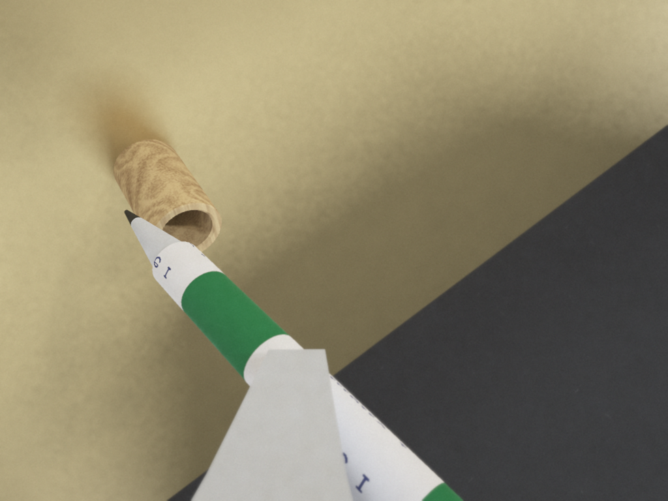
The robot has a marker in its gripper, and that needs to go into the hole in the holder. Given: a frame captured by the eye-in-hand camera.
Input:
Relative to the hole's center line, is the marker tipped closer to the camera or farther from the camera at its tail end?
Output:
closer

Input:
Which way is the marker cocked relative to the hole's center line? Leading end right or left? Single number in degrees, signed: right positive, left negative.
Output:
-9

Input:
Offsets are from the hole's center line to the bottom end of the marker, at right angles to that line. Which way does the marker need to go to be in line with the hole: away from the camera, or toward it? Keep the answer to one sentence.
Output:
It needs to go away from the camera.

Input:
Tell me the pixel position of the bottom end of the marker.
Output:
(126, 211)

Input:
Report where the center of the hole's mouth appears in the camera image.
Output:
(188, 232)

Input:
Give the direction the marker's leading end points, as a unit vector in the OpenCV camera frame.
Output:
[-0.67, -0.48, 0.57]

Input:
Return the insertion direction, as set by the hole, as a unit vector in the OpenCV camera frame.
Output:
[-0.56, -0.64, 0.53]

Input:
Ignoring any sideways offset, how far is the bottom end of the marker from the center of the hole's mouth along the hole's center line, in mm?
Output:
1.8 mm

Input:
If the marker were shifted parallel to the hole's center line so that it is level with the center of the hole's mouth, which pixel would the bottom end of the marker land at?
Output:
(124, 207)

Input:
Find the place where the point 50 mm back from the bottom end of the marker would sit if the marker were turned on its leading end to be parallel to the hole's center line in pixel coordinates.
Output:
(194, 337)
